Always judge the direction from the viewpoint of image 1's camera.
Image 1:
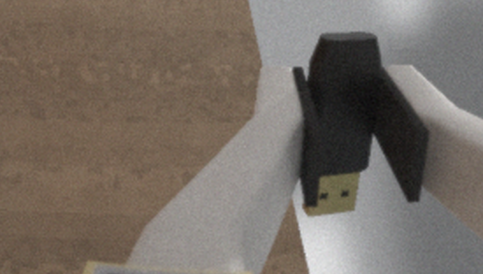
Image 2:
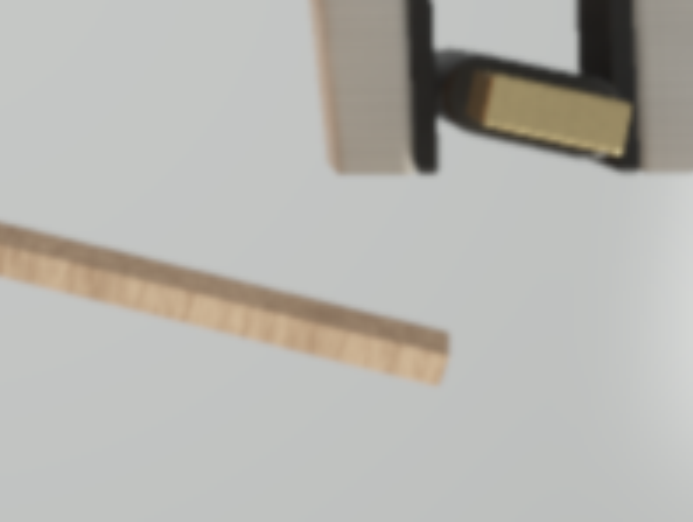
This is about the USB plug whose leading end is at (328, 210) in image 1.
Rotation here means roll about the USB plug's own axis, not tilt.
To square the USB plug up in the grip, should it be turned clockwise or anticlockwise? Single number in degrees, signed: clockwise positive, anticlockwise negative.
14
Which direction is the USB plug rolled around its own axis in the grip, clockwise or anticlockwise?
anticlockwise
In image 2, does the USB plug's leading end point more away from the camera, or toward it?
toward
